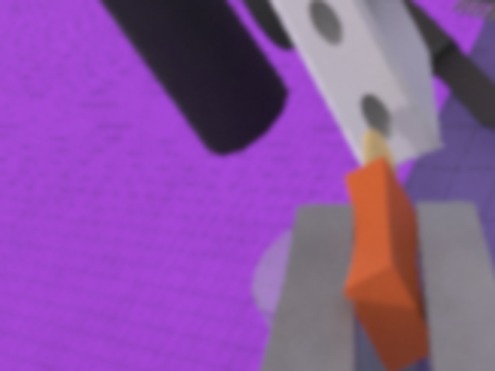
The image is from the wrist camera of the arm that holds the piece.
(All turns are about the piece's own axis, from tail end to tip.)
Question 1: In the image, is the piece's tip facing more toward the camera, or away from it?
Away
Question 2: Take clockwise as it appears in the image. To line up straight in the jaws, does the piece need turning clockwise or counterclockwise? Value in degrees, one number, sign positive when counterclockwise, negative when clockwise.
-26
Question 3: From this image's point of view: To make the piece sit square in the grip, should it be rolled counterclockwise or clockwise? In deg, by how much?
Clockwise, 26°
